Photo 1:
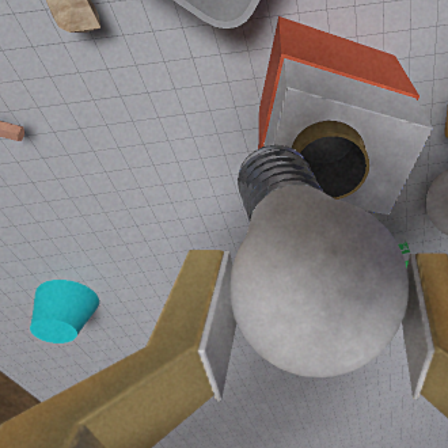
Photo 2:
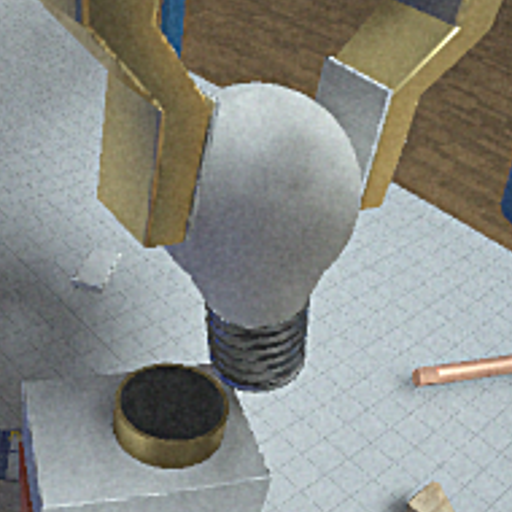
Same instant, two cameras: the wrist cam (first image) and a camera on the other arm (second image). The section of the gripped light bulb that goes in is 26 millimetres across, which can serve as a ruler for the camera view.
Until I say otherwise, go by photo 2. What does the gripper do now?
Swing the gripped light bulb's rear end 9° to the right and 9° away from the viewer, pivoting on its leading end. Move the gripped light bulb 19.7 mm to the left and 10.2 mm toward the viewer. Then push it straight in.
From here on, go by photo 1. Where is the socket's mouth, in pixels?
(331,168)
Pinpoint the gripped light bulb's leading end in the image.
(273,176)
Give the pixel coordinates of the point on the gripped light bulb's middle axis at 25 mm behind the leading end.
(291,218)
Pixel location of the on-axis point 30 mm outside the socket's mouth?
(340,218)
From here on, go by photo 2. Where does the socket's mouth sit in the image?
(172,401)
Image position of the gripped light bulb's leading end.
(257,356)
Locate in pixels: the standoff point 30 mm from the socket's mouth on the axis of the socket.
(184,314)
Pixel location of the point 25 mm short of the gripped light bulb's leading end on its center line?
(256,289)
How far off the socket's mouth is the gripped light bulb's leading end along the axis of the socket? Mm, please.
11.5 mm
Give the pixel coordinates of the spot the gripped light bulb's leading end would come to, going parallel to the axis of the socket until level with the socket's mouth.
(250,388)
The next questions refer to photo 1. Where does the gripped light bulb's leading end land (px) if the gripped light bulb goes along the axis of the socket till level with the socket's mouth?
(273,159)
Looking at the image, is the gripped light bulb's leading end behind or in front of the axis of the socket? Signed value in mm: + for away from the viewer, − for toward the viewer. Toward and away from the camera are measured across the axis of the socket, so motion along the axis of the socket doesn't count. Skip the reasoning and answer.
-6.7
